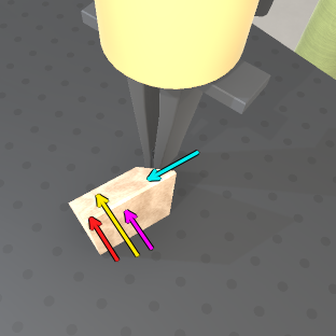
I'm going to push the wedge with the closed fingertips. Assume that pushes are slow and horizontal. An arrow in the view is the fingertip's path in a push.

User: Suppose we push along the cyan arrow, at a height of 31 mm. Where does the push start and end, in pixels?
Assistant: From [197, 152] to [149, 178]

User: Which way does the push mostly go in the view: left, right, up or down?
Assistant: left

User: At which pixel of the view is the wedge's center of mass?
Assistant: [122, 204]

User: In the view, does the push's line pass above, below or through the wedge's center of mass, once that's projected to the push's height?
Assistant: Through it

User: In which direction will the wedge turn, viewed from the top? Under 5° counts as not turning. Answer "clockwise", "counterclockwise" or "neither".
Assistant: neither
